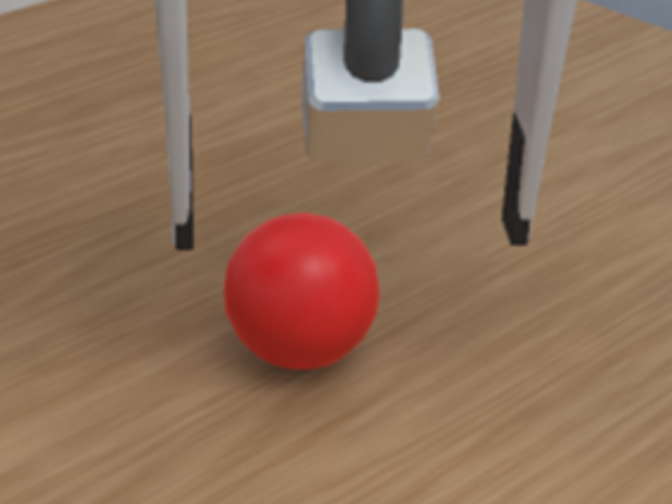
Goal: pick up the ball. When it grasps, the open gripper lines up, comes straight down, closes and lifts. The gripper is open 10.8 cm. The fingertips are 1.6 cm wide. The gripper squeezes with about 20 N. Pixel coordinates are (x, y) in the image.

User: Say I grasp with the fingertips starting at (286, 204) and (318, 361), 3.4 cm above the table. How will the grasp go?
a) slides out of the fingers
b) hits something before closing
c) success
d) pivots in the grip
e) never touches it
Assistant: c
